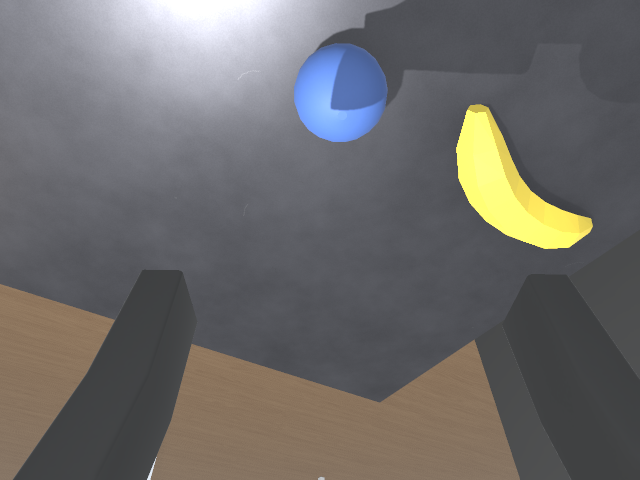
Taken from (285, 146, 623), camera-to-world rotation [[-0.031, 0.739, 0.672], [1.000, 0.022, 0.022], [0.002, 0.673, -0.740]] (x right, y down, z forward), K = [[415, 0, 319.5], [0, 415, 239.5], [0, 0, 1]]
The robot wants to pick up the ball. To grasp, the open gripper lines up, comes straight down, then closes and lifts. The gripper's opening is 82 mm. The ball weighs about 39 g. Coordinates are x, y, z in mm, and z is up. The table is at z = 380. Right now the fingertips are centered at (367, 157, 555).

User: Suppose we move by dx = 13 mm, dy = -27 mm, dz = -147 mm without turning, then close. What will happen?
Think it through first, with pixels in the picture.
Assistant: Open fingertips: (207, 99) and (360, 102)
Their height above the table: 29 mm
Way in: a finger hits the ball at (364, 110).
Answer: A finger hits the ball on the way in.

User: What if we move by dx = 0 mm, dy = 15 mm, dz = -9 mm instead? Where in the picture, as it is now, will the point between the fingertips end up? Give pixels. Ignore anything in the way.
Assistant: (406, 276)

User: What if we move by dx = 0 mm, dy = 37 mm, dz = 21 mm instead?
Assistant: (530, 379)

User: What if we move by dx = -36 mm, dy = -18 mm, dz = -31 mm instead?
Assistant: (283, 109)

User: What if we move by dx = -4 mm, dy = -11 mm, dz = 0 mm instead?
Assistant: (311, 289)
